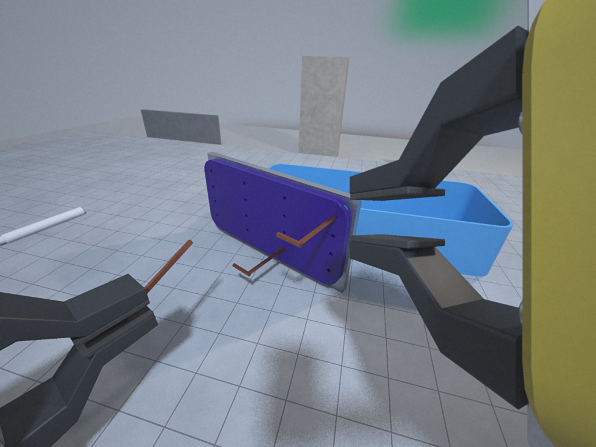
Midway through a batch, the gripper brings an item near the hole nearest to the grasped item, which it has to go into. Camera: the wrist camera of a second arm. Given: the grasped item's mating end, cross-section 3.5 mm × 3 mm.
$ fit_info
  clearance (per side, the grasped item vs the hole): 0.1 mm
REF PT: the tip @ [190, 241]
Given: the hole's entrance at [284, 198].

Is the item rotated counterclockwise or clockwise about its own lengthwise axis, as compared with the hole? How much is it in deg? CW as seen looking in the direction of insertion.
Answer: Unclear from this view: probably between 21.0° clockwise and 57.0° counterclockwise. I'd look again from closer, or from another side.

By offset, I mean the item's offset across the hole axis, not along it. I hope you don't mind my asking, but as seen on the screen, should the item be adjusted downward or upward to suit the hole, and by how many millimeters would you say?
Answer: Downward, 2 mm

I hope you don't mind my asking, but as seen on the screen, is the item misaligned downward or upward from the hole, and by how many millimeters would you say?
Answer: Upward, 2 mm

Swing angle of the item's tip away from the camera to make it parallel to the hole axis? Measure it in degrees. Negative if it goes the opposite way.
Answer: -0.2

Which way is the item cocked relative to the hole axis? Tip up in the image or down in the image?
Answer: up

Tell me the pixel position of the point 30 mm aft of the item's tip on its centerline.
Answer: [154, 281]

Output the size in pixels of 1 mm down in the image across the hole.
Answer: 1.2

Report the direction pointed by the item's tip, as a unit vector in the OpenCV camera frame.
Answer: [0.41, -0.66, 0.63]

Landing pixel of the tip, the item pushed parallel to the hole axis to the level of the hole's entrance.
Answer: [281, 196]

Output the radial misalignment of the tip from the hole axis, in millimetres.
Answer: 4 mm
